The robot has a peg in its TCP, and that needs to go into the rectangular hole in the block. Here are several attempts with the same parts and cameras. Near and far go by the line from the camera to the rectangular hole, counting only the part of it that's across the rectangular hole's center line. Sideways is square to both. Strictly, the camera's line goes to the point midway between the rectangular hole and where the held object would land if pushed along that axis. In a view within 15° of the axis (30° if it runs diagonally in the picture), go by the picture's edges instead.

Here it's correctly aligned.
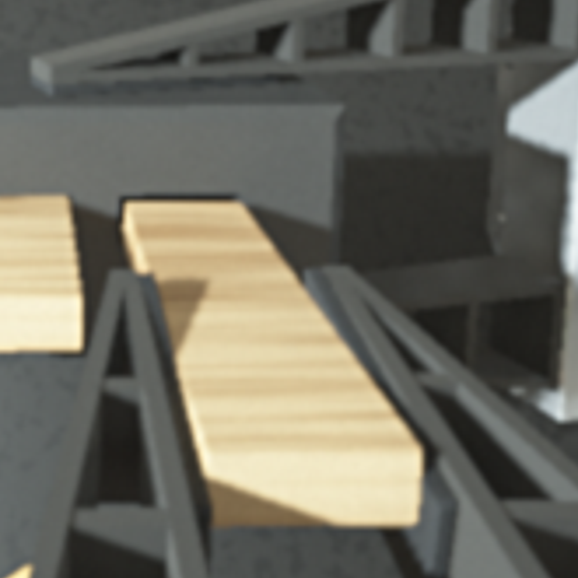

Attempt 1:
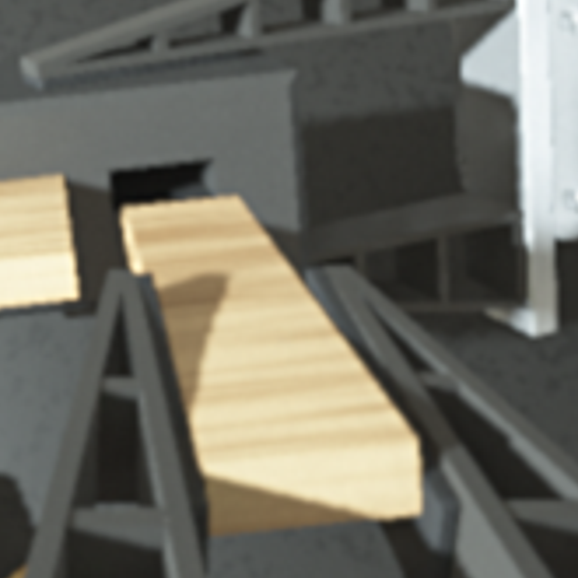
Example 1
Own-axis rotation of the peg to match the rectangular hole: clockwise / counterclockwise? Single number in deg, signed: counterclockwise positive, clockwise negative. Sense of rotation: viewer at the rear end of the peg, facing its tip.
0
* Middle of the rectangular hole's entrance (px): (162,185)

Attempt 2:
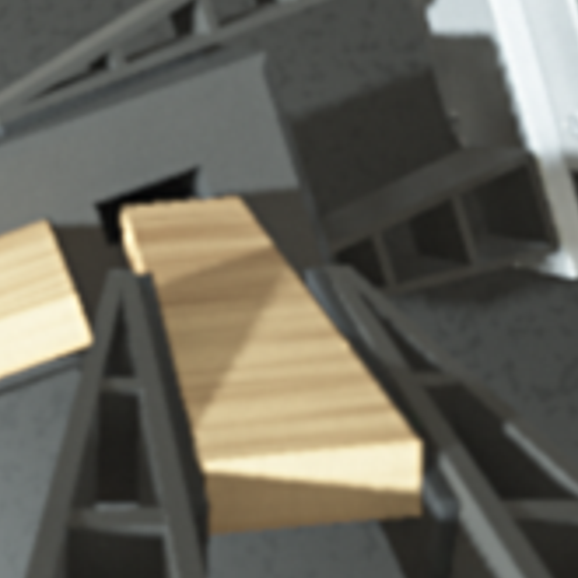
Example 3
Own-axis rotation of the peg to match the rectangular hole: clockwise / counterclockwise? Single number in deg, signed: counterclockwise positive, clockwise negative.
+13
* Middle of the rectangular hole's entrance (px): (154,206)

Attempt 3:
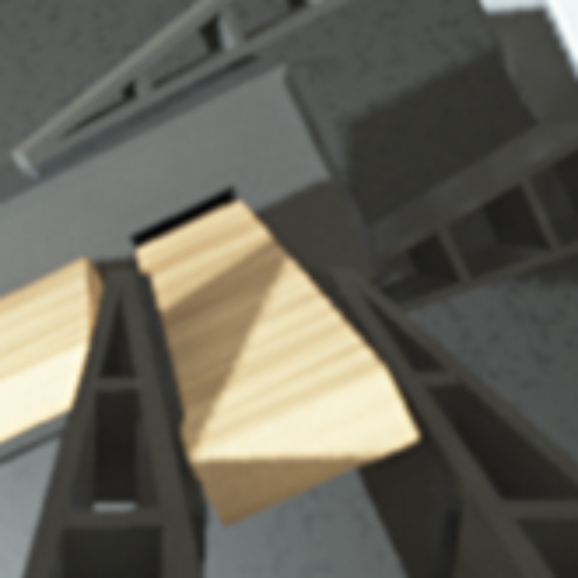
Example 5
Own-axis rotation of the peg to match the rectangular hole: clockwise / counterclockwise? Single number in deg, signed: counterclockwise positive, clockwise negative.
0
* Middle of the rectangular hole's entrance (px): (191,231)

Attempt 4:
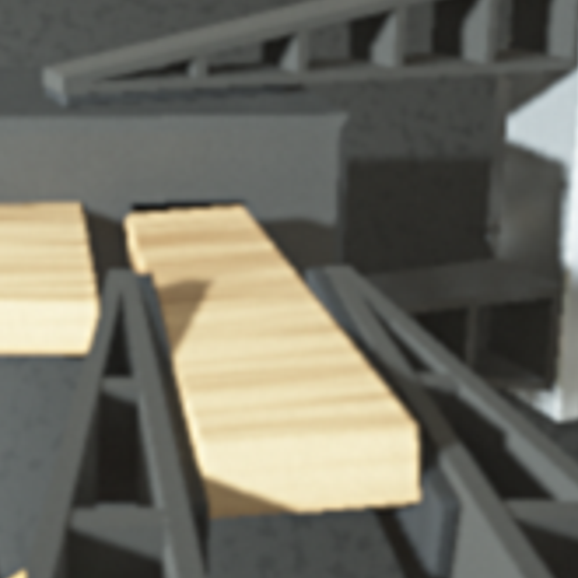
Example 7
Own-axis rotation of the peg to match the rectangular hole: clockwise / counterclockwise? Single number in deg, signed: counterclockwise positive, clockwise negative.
-4
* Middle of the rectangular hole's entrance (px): (189,225)

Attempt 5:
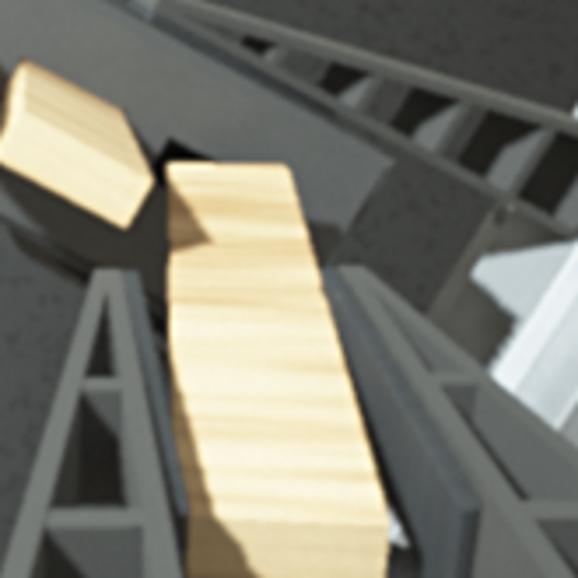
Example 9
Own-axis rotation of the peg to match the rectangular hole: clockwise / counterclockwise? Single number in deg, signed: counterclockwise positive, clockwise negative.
-29
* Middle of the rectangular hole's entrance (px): (207,184)

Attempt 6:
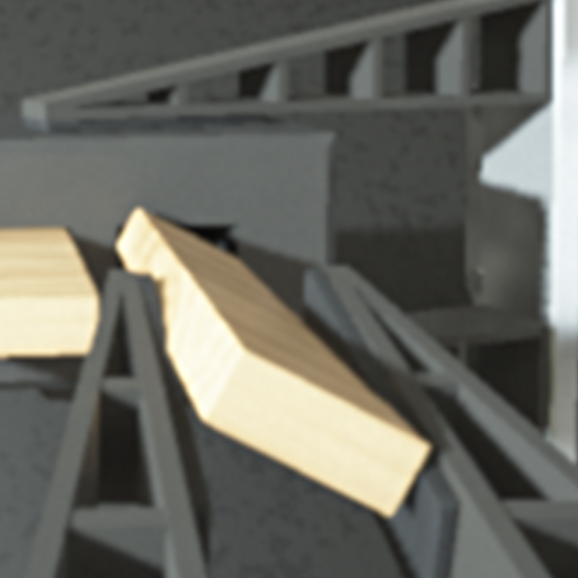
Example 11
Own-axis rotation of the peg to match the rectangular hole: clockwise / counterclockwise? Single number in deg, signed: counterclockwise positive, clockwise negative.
+28
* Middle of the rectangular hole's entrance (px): (178,249)

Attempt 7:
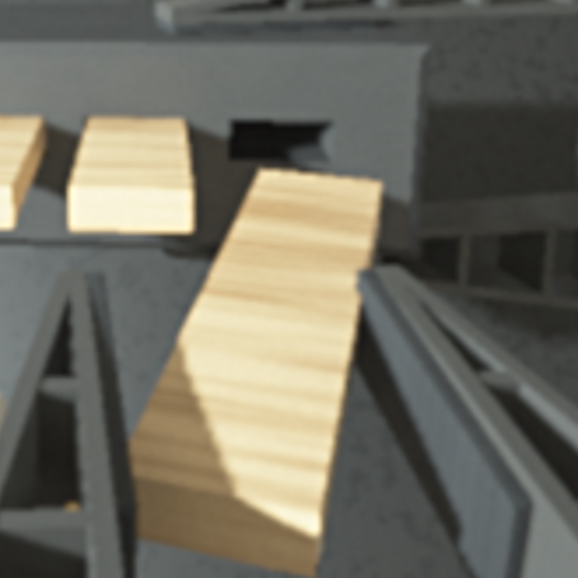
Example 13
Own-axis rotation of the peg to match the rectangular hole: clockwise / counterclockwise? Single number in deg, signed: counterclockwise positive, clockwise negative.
0
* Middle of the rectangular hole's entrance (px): (280,141)
